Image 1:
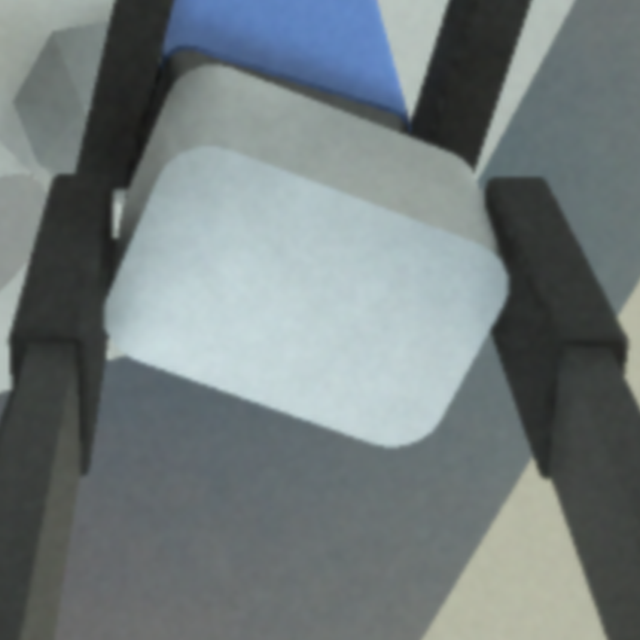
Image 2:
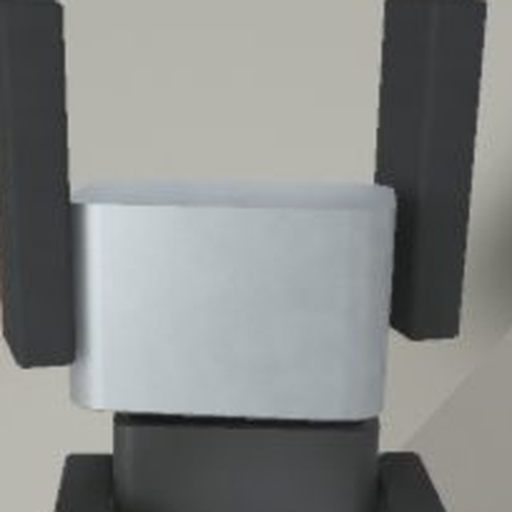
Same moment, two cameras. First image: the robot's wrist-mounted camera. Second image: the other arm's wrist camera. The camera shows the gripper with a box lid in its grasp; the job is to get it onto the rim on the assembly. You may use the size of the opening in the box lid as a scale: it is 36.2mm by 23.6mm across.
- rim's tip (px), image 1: (271, 218)
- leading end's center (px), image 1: (297, 206)
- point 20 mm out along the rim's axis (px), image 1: (274, 291)
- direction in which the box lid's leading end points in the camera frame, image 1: [0.02, -0.43, 0.90]
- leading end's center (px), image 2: (231, 388)
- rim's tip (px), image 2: (246, 404)
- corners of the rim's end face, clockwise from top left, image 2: (127, 379), (370, 384), (382, 431), (109, 426)
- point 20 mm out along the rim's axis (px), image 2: (249, 254)
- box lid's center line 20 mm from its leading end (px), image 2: (233, 233)
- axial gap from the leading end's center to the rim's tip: 3.3 mm
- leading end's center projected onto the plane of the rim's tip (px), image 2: (230, 412)
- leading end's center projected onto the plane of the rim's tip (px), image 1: (296, 195)
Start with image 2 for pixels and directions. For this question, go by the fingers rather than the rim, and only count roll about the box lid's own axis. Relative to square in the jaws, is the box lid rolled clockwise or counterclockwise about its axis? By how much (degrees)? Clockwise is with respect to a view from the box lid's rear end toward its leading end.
clockwise, 22 degrees
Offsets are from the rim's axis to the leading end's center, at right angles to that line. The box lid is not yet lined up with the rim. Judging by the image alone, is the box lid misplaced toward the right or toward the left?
Toward the left
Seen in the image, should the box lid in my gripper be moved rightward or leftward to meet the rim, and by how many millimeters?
Rightward, 2.1 mm
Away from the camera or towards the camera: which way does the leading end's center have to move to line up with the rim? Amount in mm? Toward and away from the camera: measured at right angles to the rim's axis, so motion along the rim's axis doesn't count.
away, 3.9 mm
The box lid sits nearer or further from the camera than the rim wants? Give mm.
Nearer, 3.9 mm.
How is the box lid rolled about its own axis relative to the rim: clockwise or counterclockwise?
clockwise
